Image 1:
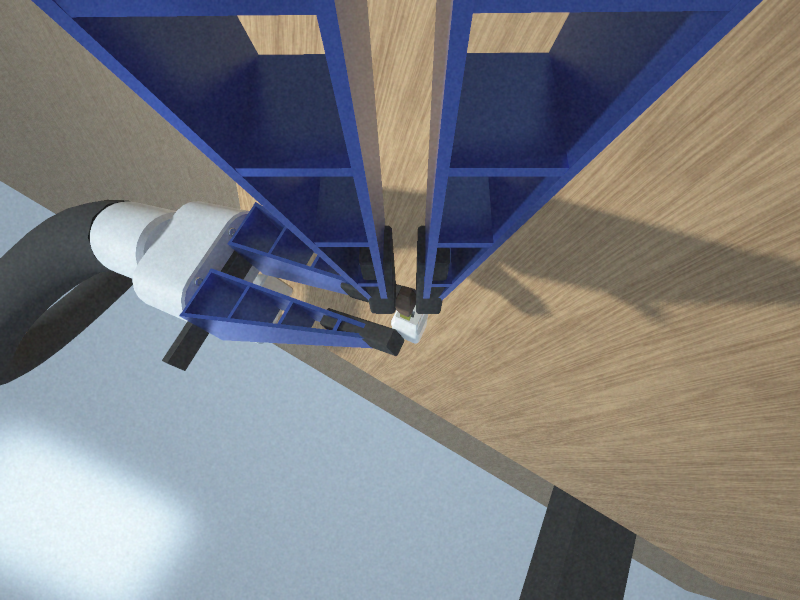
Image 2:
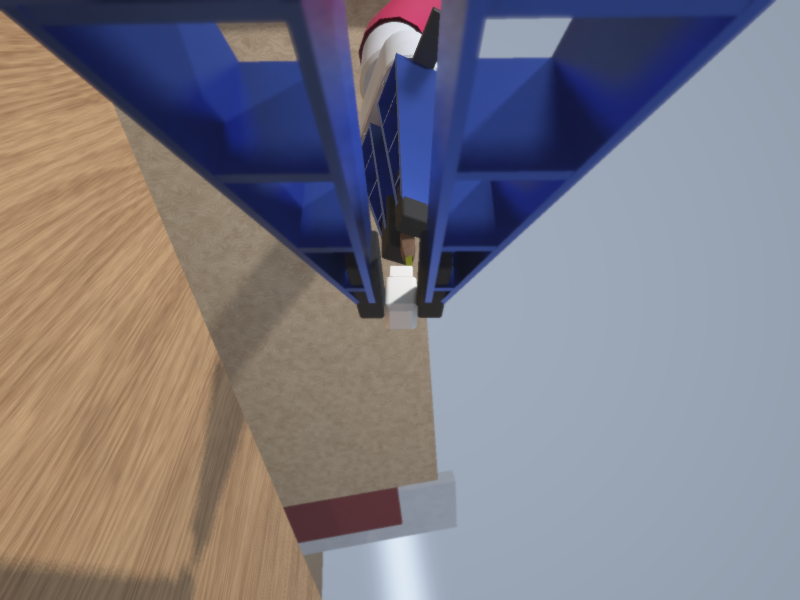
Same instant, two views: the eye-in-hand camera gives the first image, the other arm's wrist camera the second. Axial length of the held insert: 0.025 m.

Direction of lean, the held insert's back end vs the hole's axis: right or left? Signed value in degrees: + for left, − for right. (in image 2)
2
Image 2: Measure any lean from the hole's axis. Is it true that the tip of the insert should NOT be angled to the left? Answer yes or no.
no
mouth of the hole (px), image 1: (409, 312)
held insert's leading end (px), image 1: (406, 316)
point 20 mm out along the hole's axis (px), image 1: (409, 295)
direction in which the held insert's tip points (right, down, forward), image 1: [0.02, 0.38, 0.92]
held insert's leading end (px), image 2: (409, 268)
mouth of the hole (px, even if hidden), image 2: (401, 275)
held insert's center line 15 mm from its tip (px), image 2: (407, 244)
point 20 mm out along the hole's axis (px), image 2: (401, 244)
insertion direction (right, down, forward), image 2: [0.00, 0.71, -0.71]
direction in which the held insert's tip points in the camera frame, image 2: [0.03, 0.72, -0.69]
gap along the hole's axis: 3.9 mm
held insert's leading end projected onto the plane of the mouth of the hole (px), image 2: (409, 275)
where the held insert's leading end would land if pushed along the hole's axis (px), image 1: (406, 319)
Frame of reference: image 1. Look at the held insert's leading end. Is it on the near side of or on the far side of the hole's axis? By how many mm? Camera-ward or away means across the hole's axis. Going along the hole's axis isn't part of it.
near side, 3.0 mm
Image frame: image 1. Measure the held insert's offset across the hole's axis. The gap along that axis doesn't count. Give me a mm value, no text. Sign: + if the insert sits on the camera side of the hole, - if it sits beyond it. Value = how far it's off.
3.0
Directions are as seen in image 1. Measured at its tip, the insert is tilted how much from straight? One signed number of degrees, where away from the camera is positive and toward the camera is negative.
-2°
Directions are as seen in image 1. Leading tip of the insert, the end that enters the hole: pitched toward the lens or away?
Toward the lens
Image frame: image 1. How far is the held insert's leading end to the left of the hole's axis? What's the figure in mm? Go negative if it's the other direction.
1.4
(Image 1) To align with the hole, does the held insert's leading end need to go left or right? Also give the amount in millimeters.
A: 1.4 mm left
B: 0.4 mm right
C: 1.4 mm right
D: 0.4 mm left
C
